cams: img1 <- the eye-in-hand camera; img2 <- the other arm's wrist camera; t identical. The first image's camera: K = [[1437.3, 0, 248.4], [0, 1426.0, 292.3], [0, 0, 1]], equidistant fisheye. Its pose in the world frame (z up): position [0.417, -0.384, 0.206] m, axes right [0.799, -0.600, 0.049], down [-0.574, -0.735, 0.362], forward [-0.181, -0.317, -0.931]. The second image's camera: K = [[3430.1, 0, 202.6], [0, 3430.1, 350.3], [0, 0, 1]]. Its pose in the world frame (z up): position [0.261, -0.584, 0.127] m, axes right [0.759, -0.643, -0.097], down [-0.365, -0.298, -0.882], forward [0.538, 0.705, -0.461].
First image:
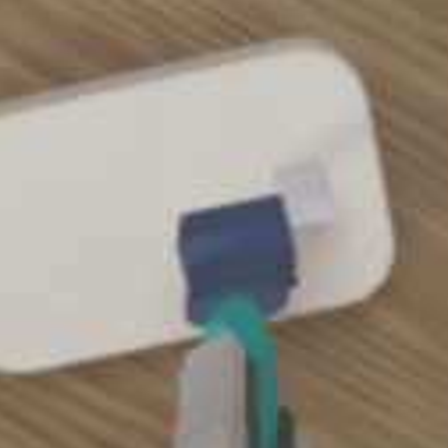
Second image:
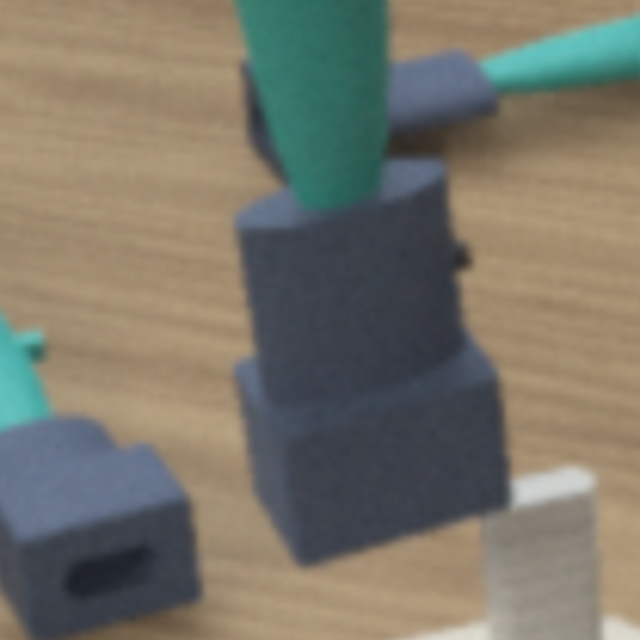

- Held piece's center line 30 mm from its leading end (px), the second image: (325, 87)
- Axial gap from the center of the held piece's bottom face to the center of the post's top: 1.9 mm
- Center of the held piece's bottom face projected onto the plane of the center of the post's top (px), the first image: (237, 230)
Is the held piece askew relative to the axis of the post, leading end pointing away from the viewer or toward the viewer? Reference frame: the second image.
Away
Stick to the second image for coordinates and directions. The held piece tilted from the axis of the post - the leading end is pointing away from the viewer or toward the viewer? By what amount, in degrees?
Away, 5°
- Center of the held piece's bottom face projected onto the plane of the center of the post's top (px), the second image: (385, 525)
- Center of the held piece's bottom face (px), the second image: (383, 500)
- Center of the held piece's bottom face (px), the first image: (238, 235)
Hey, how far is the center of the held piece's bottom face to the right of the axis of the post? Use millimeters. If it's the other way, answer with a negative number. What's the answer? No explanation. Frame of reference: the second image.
-9.9
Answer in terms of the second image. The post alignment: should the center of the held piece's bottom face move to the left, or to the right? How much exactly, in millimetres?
Right, 9.9 mm
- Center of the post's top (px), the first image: (309, 212)
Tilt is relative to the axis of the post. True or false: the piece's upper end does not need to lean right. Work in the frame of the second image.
false
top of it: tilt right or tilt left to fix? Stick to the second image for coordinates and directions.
right
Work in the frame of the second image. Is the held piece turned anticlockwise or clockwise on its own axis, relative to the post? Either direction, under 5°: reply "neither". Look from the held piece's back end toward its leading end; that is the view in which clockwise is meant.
neither
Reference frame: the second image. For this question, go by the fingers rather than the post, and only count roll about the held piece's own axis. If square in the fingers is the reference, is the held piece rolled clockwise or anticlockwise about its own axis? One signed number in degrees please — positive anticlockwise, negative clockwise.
-18
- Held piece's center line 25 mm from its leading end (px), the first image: (236, 315)
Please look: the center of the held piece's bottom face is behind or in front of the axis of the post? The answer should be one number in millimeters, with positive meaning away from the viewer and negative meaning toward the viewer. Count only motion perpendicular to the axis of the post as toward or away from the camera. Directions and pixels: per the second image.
-3.4
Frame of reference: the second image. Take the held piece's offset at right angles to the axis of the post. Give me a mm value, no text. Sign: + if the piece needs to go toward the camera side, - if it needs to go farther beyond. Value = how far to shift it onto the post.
-3.4
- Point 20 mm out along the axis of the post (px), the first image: (323, 261)
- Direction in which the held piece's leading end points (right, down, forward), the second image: [0.14, 0.84, 0.53]
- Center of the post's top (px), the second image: (536, 488)
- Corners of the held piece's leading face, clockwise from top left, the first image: (178, 213), (281, 191), (297, 256), (195, 277)
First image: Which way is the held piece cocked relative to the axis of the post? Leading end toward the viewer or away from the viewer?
Toward
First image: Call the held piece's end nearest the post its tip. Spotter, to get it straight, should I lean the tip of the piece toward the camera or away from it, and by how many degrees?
Away from the camera, 4°
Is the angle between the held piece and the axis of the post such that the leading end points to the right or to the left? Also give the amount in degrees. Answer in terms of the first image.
Right, 4°
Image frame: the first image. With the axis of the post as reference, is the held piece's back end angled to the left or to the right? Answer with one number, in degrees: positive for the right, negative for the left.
-4
